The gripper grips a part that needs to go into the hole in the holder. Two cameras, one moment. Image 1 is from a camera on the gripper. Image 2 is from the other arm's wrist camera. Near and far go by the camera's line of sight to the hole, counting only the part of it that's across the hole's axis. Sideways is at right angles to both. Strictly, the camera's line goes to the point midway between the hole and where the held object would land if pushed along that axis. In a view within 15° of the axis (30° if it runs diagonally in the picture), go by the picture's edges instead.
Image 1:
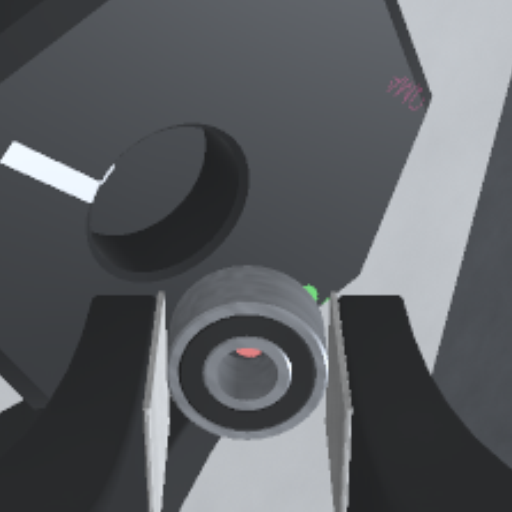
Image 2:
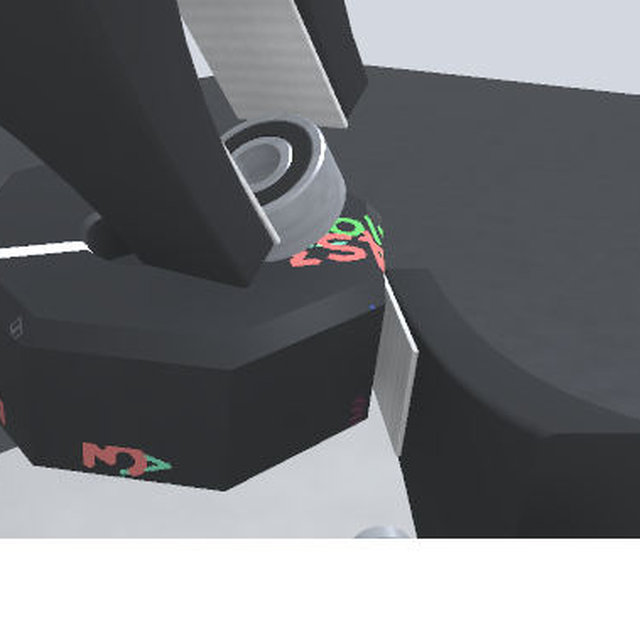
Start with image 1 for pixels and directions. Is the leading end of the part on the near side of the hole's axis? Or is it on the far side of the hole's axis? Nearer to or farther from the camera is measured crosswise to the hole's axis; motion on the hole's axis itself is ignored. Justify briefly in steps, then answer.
Image 1: leading end at [247, 334], hole at [170, 206]
Image 2: leading end at [279, 207], hole at [150, 231]
Let g be the gap along the axis, d the offset away from image 1's camera, and s the offset to the right in image 1
s ≈ -2.8 mm
In image 1 it looks 16.0 mm out along the axis: 0.69 g + 0.72 d + 0.01 s = 16.0
In image 2 it looks 16.2 mm across the axis (right is positive): 0.99 d + 0.11 s = 16.2
Solving: g = 5.8 mm, d = 16.7 mm
Answer: Far side
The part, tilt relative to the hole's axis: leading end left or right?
Right
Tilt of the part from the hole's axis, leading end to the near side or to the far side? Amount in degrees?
26 degrees to the far side
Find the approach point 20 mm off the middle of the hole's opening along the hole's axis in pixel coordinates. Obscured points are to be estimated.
[271, 318]
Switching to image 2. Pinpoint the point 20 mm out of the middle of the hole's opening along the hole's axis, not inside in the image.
[149, 85]
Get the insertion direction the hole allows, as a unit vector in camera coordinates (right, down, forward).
[-0.01, 0.85, 0.52]
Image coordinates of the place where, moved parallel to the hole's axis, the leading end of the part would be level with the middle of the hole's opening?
[276, 248]
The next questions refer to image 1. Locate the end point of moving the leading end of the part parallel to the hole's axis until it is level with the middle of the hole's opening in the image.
[221, 304]
